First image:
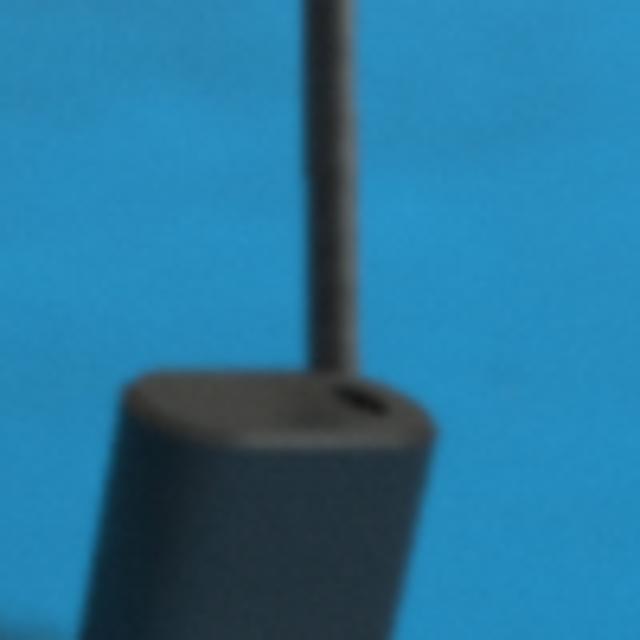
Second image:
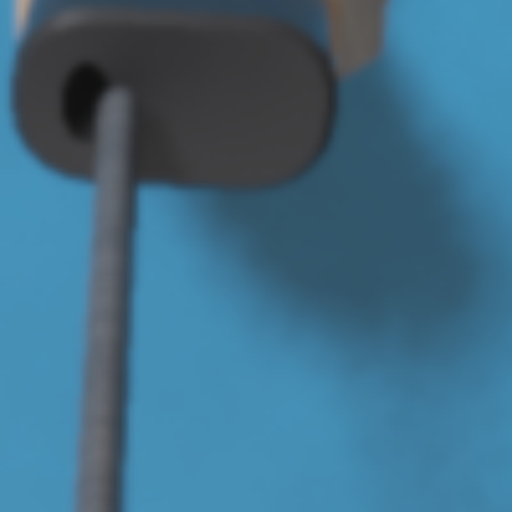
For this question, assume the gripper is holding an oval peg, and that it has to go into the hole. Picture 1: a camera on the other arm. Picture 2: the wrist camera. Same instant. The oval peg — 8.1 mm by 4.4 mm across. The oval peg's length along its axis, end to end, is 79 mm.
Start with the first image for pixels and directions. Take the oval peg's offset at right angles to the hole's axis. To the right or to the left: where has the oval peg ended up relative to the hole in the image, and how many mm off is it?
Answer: To the left, 3.2 mm

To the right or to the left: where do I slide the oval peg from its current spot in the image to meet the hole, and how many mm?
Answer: To the right, 3.2 mm

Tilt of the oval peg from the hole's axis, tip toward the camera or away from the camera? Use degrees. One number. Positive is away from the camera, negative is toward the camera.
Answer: -18

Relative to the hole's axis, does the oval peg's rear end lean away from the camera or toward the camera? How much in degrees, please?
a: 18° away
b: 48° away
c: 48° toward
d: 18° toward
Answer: a

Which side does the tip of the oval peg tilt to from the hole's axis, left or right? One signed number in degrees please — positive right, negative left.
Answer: 12

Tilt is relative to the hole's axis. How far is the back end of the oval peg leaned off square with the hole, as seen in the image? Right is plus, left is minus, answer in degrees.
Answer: -12°

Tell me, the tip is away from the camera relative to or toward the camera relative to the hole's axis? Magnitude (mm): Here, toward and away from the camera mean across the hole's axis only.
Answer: toward, 1.8 mm

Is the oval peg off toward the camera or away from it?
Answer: toward

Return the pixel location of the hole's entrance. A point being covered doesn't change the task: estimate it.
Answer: (359, 399)

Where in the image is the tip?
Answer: (332, 375)

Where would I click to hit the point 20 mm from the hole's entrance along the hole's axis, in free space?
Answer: (398, 212)

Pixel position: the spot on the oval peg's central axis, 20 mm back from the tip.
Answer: (329, 177)

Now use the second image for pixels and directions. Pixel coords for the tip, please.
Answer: (120, 117)

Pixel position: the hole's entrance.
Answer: (86, 102)

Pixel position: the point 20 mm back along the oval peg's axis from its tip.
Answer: (112, 269)

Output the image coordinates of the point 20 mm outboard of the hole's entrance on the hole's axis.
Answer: (72, 189)

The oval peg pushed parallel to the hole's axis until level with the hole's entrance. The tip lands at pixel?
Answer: (121, 107)

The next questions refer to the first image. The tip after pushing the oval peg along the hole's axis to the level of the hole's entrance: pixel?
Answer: (327, 398)

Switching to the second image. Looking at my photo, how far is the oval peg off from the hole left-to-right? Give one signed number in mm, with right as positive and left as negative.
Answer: +3.6 mm

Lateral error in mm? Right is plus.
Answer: 3.6 mm

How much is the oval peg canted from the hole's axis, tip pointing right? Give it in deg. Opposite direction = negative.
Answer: -3

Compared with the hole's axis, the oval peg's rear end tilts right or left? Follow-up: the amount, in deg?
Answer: right, 3°
